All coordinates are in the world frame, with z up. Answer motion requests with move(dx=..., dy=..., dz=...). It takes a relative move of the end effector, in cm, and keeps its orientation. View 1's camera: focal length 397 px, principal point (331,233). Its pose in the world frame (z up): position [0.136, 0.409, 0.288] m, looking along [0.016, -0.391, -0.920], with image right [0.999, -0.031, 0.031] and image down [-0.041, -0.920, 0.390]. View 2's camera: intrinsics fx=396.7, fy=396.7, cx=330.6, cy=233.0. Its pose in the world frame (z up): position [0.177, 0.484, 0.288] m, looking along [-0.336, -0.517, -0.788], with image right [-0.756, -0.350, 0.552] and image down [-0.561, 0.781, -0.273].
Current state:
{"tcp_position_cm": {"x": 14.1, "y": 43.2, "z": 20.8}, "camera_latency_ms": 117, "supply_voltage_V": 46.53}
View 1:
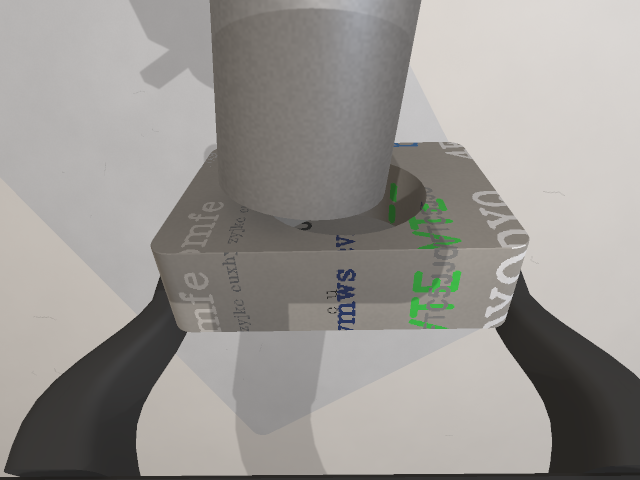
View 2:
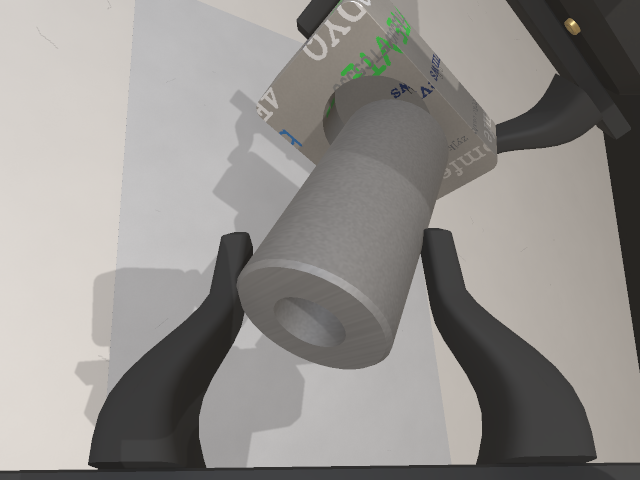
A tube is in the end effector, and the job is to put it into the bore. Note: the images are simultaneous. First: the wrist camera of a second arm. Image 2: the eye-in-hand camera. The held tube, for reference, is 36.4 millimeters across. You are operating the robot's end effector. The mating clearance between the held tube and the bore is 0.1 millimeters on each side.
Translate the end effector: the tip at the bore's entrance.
move(dx=0.9, dy=-0.3, dz=0.0)

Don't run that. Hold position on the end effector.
move(dx=0.0, dy=0.0, dz=0.0)

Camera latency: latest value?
117 ms
